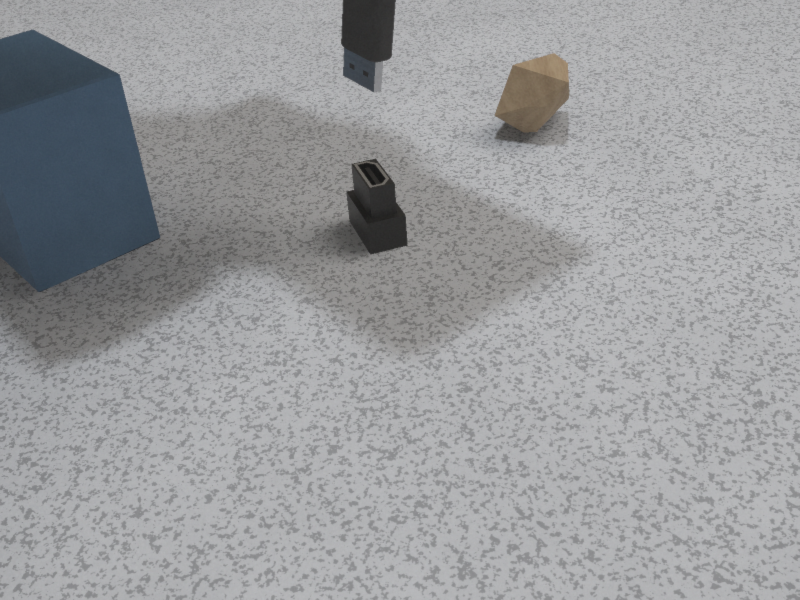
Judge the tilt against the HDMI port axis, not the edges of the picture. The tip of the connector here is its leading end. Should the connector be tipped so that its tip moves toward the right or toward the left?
Its tip should move toward the right.
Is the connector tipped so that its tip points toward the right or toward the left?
Its tip points toward the left.
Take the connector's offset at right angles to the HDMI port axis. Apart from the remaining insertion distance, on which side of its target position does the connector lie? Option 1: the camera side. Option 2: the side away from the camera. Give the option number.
2
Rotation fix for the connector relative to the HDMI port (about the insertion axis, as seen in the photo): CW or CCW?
CW
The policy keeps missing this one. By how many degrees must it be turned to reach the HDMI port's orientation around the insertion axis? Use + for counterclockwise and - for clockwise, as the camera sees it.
-21°
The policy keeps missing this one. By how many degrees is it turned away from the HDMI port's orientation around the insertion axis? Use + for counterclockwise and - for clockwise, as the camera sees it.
21°
